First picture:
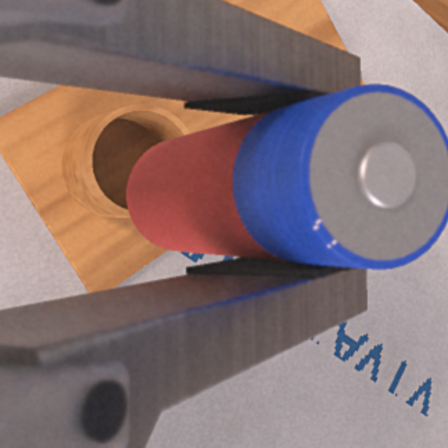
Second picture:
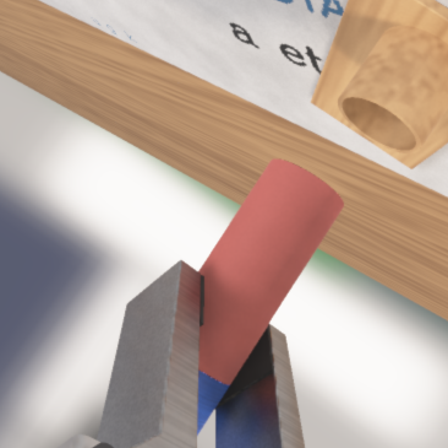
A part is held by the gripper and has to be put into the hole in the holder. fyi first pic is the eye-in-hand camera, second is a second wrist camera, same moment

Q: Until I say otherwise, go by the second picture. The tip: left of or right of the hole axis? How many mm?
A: left, 6.1 mm

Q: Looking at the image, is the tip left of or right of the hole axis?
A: left

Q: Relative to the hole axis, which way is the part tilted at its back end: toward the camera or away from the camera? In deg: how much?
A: toward, 1°

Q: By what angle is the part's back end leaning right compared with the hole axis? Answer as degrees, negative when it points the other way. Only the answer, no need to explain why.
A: 2

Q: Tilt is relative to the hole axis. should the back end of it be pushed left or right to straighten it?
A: left

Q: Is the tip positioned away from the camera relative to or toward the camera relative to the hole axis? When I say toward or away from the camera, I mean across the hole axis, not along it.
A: toward

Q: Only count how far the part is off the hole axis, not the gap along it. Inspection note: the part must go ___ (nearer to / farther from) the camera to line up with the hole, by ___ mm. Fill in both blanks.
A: Farther from, 4.1 mm
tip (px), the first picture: (182, 194)
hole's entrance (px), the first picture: (143, 160)
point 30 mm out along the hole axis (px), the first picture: (195, 153)
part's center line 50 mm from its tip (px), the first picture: (303, 182)
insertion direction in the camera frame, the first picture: [-0.53, 0.10, 0.84]
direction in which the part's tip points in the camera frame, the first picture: [-0.50, 0.11, 0.86]
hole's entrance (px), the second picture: (378, 124)
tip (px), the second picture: (307, 182)
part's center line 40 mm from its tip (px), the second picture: (217, 321)
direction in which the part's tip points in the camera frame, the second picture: [0.55, -0.83, 0.09]
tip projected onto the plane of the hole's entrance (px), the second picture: (361, 106)
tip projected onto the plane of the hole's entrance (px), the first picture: (142, 195)

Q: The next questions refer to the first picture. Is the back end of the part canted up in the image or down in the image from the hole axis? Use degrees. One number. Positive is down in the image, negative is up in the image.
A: -1

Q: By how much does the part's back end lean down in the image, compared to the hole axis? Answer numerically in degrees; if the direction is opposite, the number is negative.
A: -1

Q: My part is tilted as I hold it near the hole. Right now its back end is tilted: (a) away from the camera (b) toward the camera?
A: b

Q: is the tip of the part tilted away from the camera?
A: yes
